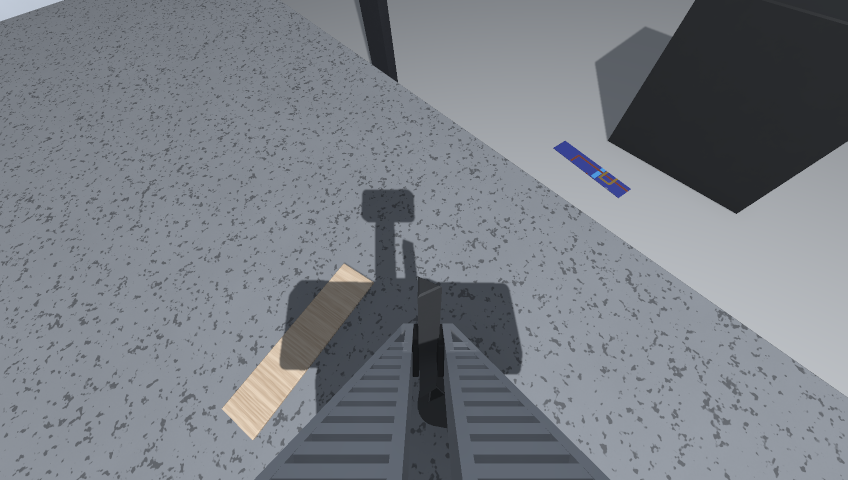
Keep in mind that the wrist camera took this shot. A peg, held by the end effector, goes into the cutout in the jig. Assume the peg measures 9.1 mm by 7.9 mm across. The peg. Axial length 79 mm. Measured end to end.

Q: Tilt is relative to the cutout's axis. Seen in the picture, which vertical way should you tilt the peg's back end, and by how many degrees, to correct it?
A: Down, 20°
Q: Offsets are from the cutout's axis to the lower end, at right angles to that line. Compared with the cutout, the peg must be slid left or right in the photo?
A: Right
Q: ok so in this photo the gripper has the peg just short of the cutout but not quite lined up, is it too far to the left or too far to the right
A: too far to the left
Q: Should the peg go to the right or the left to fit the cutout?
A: It should go to the right.
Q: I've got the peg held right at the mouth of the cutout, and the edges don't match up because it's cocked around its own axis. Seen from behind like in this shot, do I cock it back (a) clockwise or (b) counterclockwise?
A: a
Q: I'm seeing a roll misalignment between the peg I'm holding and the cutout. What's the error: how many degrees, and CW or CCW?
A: 10° CCW
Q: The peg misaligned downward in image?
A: No
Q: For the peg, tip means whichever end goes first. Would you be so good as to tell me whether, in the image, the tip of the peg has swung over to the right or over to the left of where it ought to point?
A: It has swung 3° over to the left.
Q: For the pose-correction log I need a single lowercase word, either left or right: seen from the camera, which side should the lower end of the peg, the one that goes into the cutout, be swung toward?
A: right
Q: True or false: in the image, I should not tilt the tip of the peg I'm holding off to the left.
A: True
